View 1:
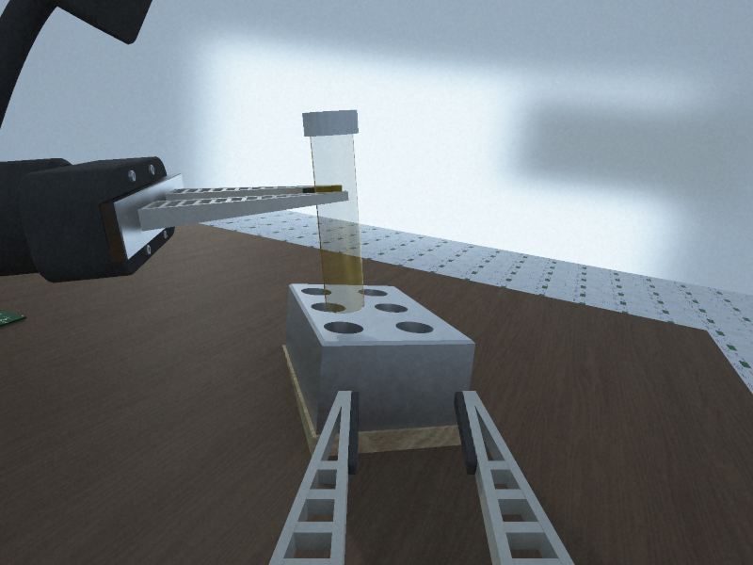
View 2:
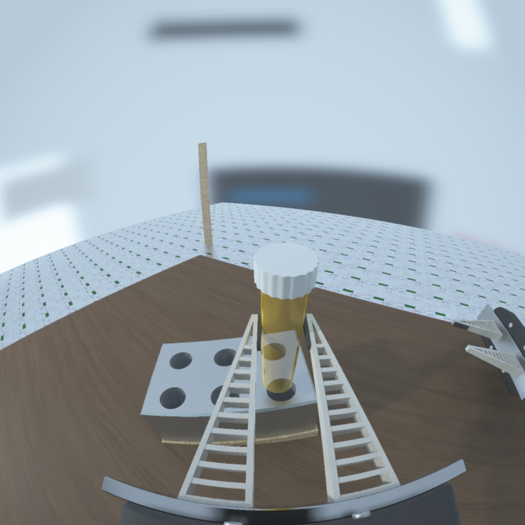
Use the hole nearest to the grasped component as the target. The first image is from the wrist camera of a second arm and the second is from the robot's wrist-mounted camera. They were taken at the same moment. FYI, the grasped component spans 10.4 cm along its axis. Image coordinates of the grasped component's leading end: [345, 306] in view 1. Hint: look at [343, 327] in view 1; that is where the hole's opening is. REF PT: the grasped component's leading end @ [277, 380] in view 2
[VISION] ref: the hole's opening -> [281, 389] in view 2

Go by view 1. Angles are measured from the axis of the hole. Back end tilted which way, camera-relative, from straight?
Toward the camera.
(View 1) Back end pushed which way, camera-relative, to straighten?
Away from the camera.
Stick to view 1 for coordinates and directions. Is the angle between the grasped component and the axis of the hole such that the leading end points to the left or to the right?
right
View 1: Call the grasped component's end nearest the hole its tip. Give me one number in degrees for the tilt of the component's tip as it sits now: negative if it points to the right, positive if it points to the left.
-9°
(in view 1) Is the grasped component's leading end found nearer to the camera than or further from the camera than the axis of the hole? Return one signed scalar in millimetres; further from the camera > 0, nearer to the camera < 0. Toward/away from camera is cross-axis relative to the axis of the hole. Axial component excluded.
2.0
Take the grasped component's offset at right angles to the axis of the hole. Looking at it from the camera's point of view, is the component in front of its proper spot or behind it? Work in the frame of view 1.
behind
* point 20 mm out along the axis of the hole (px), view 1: [346, 293]
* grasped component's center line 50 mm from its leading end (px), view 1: [338, 219]
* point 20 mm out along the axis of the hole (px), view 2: [279, 373]
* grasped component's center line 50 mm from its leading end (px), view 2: [281, 339]
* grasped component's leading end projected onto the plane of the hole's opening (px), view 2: [278, 389]
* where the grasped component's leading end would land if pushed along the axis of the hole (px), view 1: [343, 326]
